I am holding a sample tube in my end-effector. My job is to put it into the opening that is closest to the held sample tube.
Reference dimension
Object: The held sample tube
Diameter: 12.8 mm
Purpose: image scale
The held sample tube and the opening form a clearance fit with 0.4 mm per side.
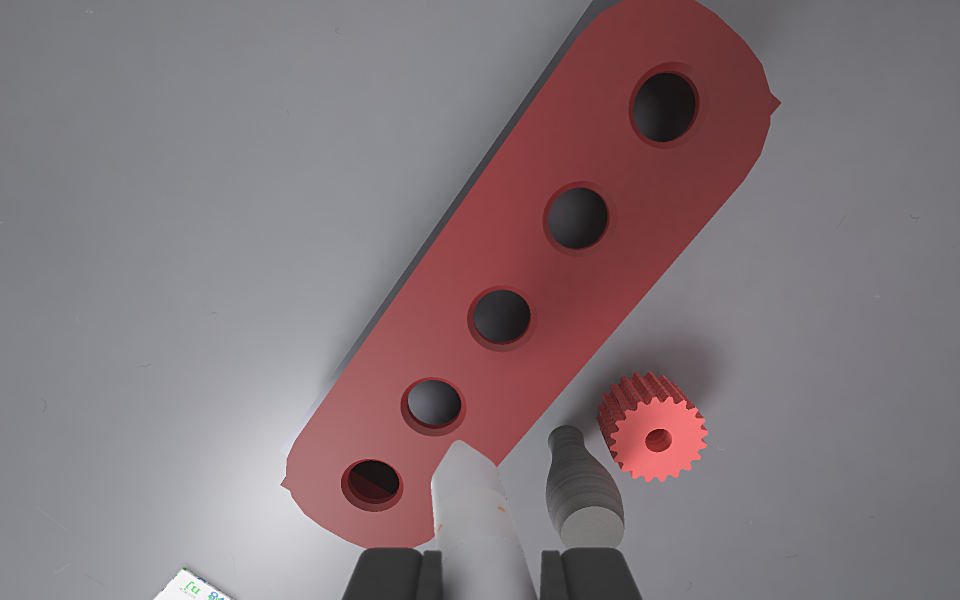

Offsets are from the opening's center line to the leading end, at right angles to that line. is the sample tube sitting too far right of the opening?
yes

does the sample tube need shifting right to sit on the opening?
no

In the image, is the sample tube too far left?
No

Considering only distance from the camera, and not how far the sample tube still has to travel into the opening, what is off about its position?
It is too close to the camera

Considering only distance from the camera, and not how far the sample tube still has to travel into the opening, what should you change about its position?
Move it farther from the camera

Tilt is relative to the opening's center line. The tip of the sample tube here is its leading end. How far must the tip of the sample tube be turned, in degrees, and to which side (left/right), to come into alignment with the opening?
9.9 degrees, right
